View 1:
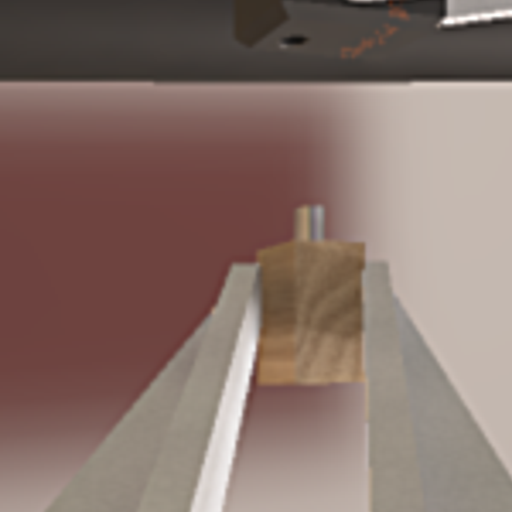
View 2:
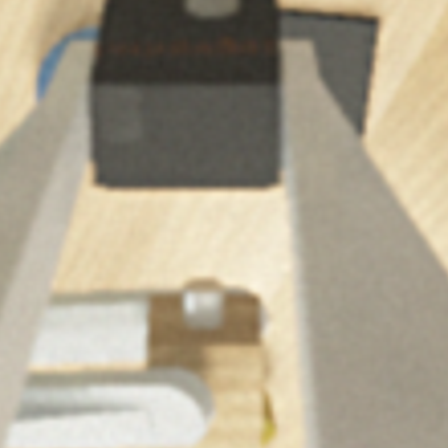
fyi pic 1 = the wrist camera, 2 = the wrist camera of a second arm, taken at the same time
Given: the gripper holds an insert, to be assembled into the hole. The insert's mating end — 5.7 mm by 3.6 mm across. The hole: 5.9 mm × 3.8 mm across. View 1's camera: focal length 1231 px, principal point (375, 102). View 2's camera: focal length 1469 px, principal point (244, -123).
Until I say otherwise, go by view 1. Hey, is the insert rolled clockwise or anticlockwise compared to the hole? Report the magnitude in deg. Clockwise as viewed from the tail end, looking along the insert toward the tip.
0.3° clockwise
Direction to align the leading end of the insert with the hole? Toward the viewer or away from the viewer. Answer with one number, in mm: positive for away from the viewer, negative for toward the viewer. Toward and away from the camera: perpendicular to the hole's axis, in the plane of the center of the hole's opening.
0.8
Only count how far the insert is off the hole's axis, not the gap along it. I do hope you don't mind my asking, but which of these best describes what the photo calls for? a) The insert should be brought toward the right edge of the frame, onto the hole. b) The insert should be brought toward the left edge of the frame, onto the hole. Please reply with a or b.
b
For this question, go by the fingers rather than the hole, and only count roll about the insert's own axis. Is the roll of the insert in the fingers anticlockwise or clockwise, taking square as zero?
Clockwise
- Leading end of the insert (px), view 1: (309, 208)
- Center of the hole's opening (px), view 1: (294, 41)
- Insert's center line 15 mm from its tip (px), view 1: (310, 308)
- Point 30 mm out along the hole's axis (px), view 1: (296, 232)
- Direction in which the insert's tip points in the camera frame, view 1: [-0.02, -0.98, 0.21]
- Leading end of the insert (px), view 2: (203, 285)
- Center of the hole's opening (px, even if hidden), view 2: (213, 112)
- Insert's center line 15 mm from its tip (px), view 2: (204, 372)
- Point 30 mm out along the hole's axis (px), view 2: (214, 298)
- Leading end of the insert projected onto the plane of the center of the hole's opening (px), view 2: (201, 119)
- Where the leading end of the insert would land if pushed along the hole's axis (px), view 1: (307, 40)
